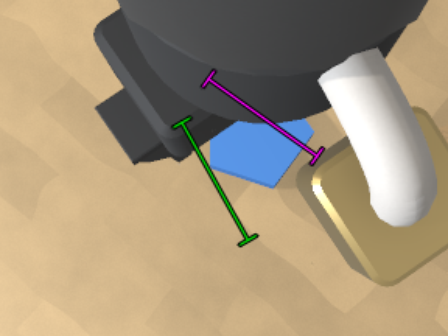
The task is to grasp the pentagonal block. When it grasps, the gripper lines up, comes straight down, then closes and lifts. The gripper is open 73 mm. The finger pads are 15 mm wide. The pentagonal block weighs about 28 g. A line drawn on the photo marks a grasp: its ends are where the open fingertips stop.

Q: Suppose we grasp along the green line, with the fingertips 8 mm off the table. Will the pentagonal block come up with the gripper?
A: No.
